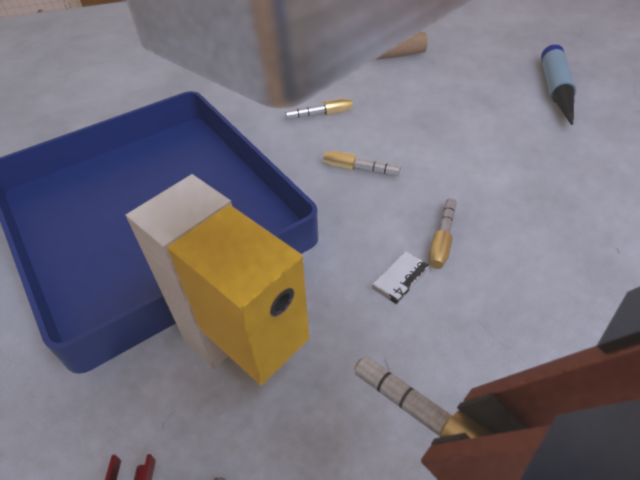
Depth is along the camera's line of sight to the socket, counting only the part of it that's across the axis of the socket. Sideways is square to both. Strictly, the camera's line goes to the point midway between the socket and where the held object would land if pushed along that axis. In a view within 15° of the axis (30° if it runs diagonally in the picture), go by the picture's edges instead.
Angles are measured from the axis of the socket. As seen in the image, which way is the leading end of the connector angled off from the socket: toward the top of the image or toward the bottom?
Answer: bottom
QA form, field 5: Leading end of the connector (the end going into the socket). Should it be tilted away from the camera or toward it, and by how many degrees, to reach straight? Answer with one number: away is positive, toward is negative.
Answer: -7°
